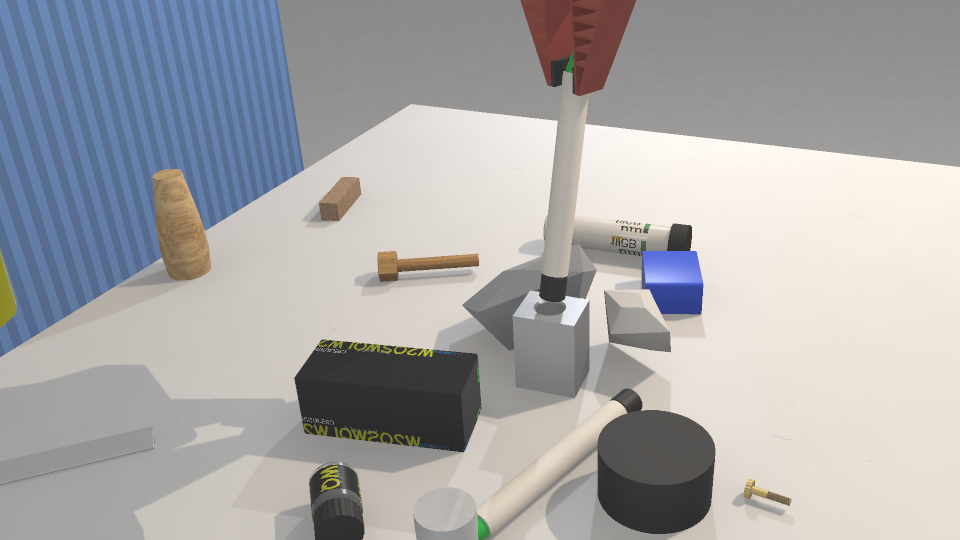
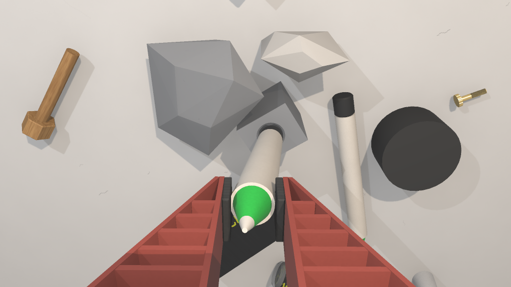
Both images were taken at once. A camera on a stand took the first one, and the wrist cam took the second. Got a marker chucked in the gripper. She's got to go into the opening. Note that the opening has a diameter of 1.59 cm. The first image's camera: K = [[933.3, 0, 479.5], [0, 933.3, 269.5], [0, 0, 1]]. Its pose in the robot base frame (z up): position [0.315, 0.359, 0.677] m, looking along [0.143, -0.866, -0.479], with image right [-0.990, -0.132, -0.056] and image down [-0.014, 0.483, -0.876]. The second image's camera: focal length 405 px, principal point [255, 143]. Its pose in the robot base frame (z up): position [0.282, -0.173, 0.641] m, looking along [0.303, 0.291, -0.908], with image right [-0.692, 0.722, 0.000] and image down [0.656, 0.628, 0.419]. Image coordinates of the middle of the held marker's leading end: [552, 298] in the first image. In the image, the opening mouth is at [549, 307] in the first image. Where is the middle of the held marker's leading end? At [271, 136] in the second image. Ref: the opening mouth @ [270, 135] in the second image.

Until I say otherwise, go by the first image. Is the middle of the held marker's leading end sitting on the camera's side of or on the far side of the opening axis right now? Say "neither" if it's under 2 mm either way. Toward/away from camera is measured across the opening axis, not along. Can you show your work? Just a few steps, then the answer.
The first image: leading end at [552, 298], opening at [549, 307]
The second image: leading end at [271, 136], opening at [270, 135]
Let g be the gap along the axis, d the offset away from the first image's camera, and s the offset to the right in the first image
s ≈ 1.3 mm
In the first image it looks 4.9 mm out along the axis: 0.86 g + 0.52 d = 4.9
In the second image it looks 0.7 mm out along the axis: 0.4 g - 0.64 d - 0.65 s = 0.7
Solving: g = 5.2 mm, d = 0.8 mm
Answer: neither
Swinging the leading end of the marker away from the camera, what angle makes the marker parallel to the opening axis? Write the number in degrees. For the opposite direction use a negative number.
+13
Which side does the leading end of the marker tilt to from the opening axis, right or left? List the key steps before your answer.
Leading end at [552, 298]
50 mm back along its center line: [561, 212]
If it were straight, that would be at [550, 218]
The difference has a component of 11.7 px right
At about 1.85 px/mm, that's 11.7 / 1.85 = 6.3 mm
Its back end leans asin(6.3 / 50) = 7° that way, so its leading end points left
Answer: left
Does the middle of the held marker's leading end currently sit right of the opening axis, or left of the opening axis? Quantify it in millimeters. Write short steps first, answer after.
Leading end at [552, 298], opening at [549, 307]
Gap along the axis ≈ 5.2 mm
Pushed straight in, it lands at [552, 306]
Its miss has a component of 2.3 px right
Scale that way ≈ 1.77 px/mm
Offset = 2.3 / 1.77 = 1.3 mm
Answer: 1.3 mm right
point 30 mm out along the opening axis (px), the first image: [548, 260]
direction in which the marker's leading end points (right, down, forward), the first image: [-0.08, 0.96, 0.28]
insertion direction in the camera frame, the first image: [0.06, 0.88, 0.48]
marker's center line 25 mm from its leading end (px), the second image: [269, 144]
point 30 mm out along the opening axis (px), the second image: [272, 156]
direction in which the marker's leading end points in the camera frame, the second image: [0.09, -0.19, 0.98]
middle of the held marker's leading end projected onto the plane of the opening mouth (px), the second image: [271, 133]
